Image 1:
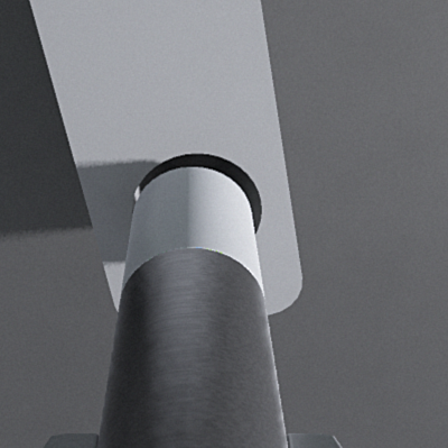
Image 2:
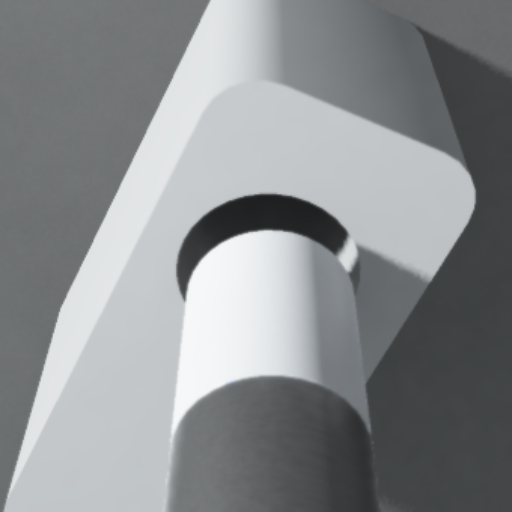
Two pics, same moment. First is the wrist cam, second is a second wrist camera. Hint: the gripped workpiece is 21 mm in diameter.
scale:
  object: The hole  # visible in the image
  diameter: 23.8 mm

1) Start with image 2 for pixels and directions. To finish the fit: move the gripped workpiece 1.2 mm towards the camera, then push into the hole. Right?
Yes. It's already straight, so go ahead.

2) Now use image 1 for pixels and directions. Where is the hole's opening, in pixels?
(197, 211)

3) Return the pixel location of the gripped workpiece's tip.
(192, 219)

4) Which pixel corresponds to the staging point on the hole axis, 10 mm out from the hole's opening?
(197, 242)

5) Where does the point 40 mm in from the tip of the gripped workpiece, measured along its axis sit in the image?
(192, 389)

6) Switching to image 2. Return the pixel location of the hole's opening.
(268, 272)

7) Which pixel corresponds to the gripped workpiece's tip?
(270, 299)

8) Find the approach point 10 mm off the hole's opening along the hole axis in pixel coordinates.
(268, 324)

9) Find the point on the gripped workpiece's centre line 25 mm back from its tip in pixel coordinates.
(271, 456)

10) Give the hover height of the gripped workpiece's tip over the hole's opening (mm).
3.8 mm

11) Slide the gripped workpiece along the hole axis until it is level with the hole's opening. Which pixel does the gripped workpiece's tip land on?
(270, 280)

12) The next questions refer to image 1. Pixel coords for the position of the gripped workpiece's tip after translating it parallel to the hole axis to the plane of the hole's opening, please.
(192, 208)
